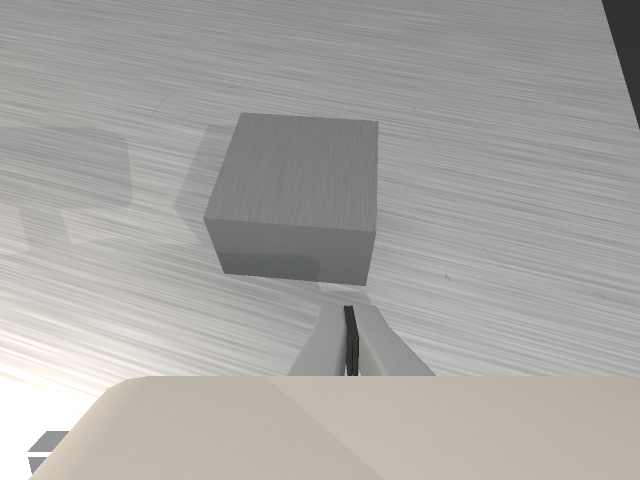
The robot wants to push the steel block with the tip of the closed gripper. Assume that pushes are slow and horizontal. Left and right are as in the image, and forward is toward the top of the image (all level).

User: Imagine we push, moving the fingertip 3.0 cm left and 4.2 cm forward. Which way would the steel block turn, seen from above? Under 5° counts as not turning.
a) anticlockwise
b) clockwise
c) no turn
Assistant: b

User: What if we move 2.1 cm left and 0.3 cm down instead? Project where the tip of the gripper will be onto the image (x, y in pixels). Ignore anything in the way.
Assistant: [288, 326]

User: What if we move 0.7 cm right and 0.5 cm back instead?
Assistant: [367, 335]

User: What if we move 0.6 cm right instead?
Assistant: [366, 323]
